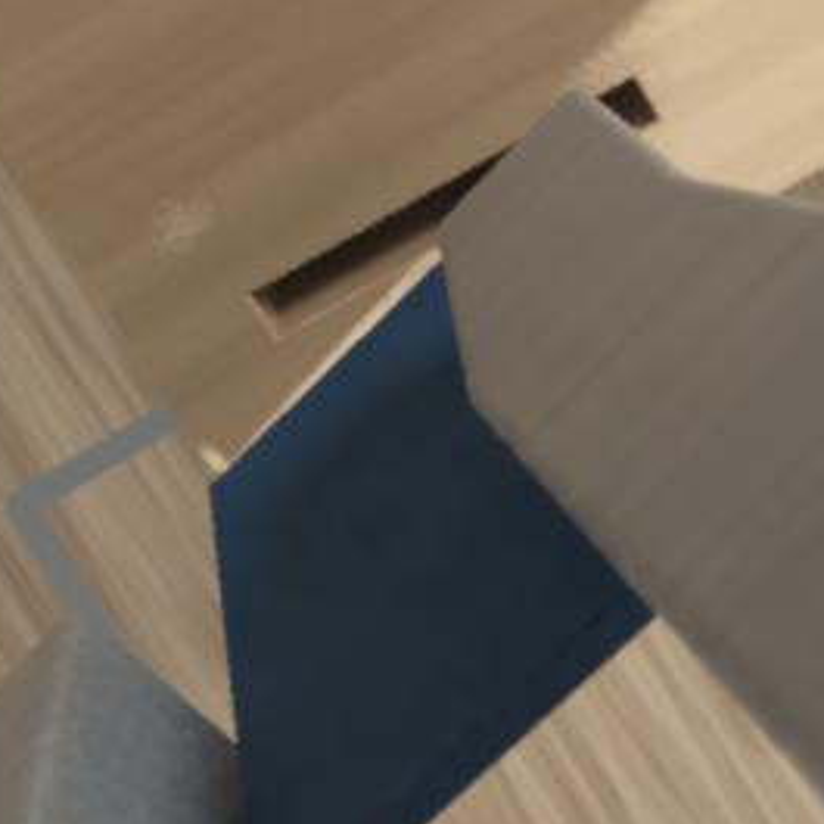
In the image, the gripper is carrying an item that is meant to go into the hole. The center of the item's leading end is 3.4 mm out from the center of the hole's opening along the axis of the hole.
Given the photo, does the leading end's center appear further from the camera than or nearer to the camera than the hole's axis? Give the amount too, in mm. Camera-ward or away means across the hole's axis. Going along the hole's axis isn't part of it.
Further, 5.9 mm

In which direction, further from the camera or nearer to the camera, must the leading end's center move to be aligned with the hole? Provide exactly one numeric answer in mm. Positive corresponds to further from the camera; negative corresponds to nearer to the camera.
-5.9

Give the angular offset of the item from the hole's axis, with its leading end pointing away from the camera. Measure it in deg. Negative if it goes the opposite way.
-9.1

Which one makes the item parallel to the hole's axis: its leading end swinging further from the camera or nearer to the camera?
Further

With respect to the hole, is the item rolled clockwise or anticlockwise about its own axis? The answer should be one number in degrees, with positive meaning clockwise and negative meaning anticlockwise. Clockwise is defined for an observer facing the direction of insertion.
-16.7

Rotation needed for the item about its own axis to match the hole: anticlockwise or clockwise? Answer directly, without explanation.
Clockwise

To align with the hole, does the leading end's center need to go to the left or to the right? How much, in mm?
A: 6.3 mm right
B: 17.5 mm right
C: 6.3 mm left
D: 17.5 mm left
A

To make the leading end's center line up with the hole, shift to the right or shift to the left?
Right

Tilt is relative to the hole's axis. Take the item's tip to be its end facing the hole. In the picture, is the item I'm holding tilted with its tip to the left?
Yes
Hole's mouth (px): (453, 208)
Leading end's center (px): (367, 351)
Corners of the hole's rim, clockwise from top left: (250, 296), (634, 77), (659, 120), (277, 337)
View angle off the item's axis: 32.8 degrees
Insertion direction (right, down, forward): [-0.03, -0.22, 0.97]
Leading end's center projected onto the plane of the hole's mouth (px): (364, 327)
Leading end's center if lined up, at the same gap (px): (459, 230)
